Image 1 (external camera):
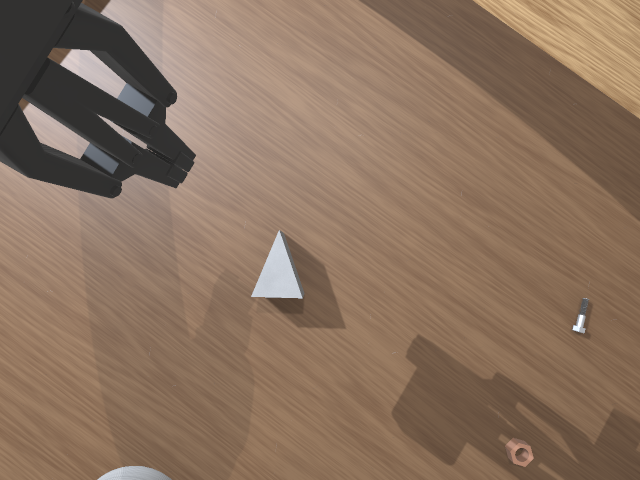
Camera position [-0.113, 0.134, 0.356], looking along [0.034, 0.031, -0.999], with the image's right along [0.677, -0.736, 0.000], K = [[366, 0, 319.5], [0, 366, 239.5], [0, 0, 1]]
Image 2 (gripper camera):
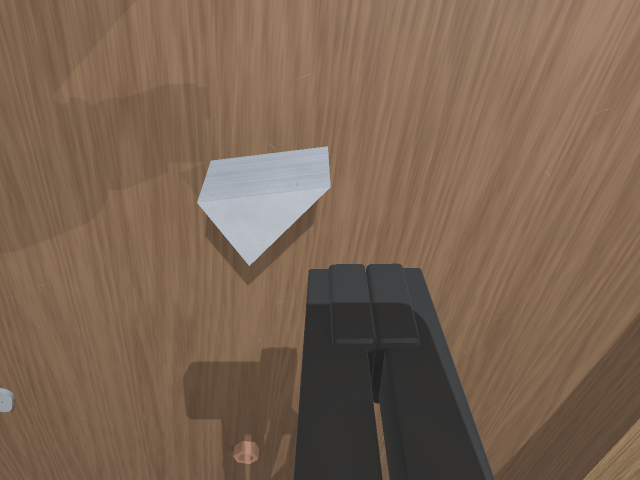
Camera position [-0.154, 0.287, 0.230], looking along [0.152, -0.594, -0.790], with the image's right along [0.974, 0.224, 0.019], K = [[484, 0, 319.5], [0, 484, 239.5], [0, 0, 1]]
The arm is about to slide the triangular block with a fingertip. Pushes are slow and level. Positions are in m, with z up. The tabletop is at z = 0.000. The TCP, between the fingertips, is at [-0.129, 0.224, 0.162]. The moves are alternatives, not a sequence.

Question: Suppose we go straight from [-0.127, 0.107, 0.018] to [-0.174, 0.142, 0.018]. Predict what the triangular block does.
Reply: It slides, and turns clockwise by about 65° (seen from above).

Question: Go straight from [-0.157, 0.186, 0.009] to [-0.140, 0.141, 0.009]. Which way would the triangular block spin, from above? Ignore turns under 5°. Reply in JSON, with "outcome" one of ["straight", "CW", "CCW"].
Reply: {"outcome": "CW"}

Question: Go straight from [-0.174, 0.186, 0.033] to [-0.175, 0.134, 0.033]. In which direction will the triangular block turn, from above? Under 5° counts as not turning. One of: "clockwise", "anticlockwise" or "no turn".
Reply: anticlockwise

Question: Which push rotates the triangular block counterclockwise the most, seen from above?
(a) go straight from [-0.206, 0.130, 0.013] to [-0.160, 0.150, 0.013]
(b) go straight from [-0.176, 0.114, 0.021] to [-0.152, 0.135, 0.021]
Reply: (b)

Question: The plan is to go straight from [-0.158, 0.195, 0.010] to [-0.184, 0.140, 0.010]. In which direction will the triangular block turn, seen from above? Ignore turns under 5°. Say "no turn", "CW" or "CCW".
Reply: CCW

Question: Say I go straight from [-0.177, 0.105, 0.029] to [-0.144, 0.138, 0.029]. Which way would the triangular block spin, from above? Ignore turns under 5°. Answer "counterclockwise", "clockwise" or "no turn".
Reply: counterclockwise
